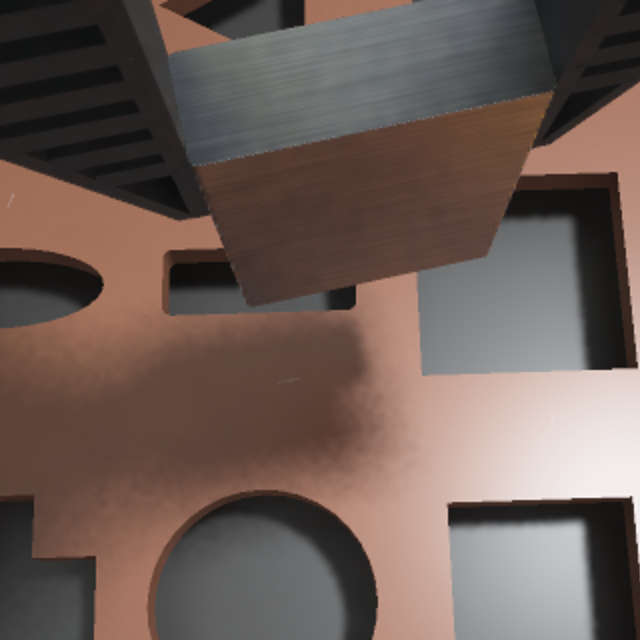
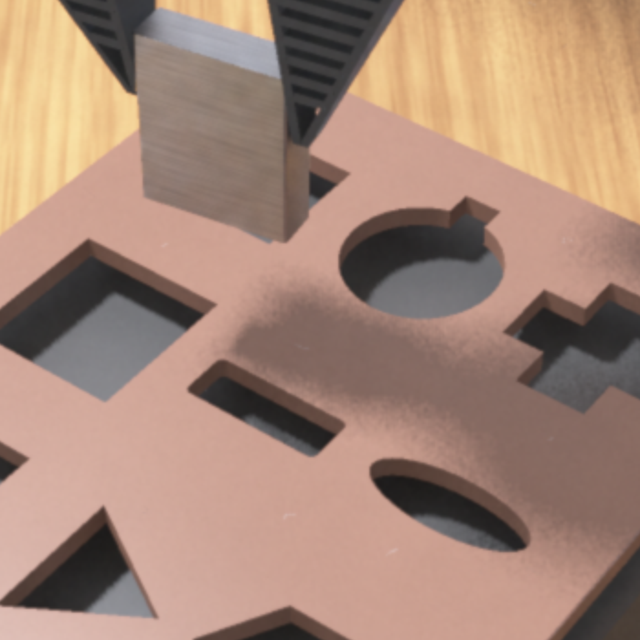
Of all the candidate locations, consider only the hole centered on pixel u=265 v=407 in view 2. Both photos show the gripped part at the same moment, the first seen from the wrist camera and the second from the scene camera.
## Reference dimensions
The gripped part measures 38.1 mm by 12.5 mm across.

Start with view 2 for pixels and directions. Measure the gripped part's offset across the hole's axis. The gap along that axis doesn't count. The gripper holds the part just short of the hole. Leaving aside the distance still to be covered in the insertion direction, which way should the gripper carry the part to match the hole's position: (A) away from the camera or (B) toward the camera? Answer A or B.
B
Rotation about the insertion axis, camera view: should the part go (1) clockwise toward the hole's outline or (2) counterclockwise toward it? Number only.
1
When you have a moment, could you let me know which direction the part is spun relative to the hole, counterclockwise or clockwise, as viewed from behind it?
Counterclockwise
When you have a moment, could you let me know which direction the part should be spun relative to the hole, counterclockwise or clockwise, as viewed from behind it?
Clockwise
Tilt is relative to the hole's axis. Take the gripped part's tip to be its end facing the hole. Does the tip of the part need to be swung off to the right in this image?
Yes.
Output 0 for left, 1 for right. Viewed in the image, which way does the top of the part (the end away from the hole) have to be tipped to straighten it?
0
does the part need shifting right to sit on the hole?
yes
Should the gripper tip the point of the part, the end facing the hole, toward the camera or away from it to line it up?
Away from it
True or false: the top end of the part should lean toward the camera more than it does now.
True
